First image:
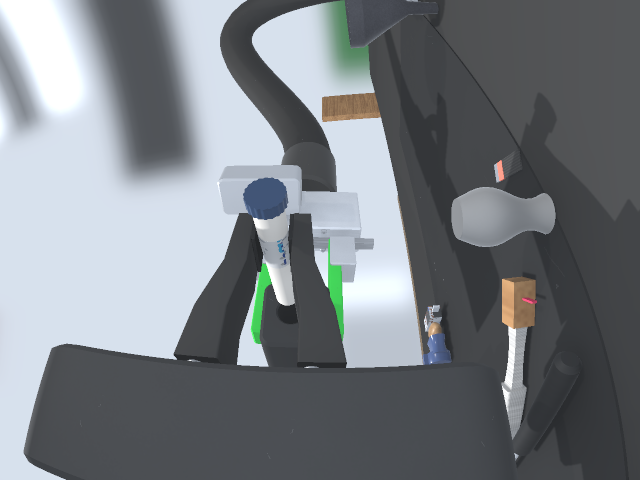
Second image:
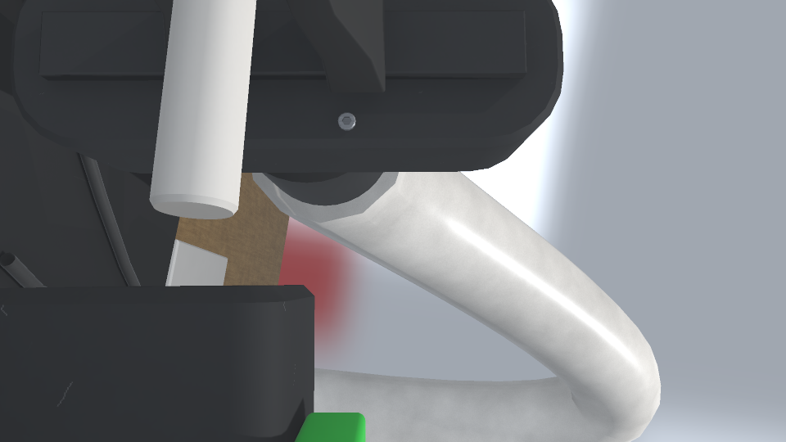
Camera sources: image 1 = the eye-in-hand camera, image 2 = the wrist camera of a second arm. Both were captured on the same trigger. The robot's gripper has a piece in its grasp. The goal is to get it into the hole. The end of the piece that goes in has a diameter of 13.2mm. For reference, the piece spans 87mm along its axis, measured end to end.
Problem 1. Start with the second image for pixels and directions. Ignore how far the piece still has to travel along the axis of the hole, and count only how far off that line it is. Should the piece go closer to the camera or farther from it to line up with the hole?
Farther

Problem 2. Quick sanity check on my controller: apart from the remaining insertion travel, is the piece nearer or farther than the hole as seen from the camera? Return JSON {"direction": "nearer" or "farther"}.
{"direction": "nearer"}

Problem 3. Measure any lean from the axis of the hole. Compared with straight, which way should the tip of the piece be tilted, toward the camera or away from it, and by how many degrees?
Away from the camera, 6°

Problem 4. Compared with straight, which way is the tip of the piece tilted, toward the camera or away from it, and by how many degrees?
Toward the camera, 6°

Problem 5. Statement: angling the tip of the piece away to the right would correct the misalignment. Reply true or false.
true

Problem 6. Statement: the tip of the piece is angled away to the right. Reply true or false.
false
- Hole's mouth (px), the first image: (291, 311)
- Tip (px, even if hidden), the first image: (287, 295)
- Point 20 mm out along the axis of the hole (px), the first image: (289, 293)
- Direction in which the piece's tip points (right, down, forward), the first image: [0.02, 0.57, 0.82]
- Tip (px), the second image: (194, 210)
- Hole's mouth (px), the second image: (190, 286)
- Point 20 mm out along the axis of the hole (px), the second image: (193, 162)
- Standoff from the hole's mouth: 12 mm
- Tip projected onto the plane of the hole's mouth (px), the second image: (192, 286)
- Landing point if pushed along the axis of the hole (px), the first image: (289, 306)

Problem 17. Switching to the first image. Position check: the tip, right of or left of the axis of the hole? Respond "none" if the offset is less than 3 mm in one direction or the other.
none

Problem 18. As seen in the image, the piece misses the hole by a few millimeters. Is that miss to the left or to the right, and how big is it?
To the left, 1 mm

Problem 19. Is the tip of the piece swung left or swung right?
It's swung right.

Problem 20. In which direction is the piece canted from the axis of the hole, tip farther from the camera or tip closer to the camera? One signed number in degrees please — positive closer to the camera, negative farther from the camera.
-6

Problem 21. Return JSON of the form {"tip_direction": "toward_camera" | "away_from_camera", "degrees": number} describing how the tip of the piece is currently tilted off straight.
{"tip_direction": "away_from_camera", "degrees": 6}

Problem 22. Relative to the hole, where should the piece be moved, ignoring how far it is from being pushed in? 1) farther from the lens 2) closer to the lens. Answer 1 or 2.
2

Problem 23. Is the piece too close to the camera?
No.
